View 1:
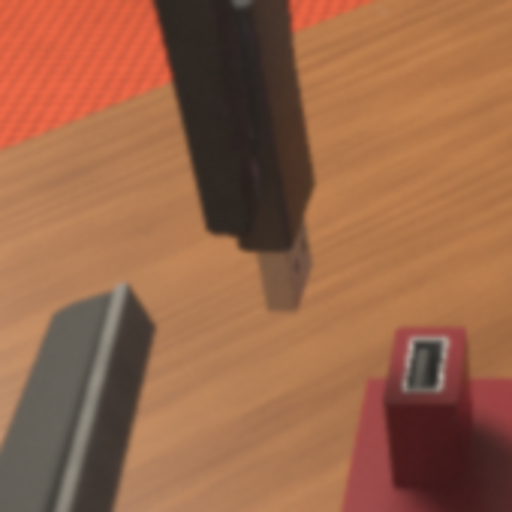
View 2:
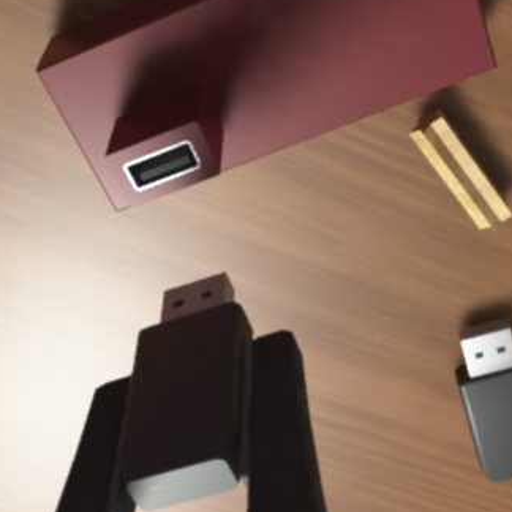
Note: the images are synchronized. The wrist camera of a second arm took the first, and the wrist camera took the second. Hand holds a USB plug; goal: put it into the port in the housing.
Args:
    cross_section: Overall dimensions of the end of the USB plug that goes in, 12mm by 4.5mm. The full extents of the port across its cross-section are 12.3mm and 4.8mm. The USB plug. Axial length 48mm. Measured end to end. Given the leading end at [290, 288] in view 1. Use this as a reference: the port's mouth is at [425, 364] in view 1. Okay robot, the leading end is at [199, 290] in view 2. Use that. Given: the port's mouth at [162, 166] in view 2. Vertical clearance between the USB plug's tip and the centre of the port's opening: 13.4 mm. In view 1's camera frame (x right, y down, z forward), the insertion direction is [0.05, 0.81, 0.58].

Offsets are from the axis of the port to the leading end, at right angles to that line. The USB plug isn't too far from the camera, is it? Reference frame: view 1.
Yes, it is.
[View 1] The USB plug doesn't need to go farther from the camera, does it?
No, it doesn't.
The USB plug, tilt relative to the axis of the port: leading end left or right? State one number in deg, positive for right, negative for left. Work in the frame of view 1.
2
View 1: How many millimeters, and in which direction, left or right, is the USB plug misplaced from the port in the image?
18 mm, left
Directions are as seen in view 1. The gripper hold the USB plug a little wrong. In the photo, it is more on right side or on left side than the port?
Left side
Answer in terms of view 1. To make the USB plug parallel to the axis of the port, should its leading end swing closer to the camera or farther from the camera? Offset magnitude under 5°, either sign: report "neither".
neither
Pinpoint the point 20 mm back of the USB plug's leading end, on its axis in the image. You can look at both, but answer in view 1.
[269, 168]
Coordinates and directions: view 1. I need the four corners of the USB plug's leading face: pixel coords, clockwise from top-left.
[283, 264], [313, 264], [298, 312], [266, 312]
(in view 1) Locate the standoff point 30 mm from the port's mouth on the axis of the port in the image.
[409, 191]
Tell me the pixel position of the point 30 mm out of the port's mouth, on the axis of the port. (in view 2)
[145, 254]
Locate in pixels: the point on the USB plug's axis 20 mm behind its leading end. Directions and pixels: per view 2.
[193, 360]
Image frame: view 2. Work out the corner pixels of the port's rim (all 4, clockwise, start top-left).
[125, 166], [188, 142], [199, 165], [137, 189]
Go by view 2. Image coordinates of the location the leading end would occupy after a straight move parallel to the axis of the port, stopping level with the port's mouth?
[203, 251]
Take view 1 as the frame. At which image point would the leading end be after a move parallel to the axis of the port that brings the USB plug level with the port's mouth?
[301, 362]
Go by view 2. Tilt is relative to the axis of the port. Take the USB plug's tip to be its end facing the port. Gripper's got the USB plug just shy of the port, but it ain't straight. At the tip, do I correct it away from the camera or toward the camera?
Away
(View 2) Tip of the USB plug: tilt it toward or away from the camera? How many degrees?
Away, 2°
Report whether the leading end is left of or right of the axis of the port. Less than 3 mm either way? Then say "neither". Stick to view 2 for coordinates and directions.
right
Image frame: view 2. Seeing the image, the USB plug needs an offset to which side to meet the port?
The left
